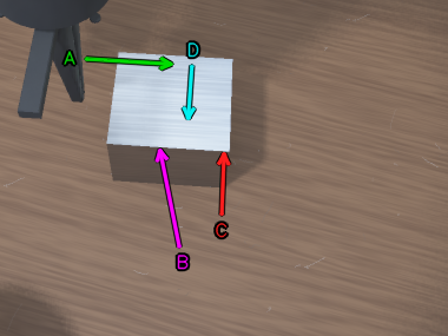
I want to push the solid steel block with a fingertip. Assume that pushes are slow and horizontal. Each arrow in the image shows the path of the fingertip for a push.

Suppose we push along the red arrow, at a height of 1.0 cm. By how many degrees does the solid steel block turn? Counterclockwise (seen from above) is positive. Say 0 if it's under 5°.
26
